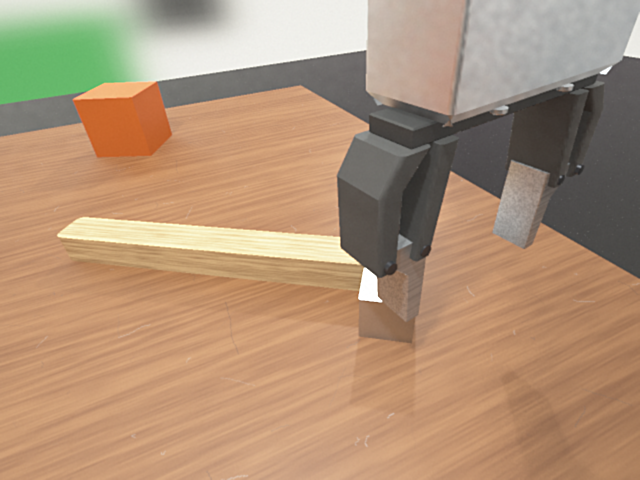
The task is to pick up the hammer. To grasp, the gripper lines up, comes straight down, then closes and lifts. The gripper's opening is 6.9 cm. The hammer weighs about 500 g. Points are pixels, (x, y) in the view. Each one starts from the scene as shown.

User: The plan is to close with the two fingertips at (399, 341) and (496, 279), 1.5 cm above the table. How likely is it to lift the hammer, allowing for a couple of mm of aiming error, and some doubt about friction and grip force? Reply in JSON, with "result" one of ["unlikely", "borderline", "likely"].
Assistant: {"result": "unlikely"}

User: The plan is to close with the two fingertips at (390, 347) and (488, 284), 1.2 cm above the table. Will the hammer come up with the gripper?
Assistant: No
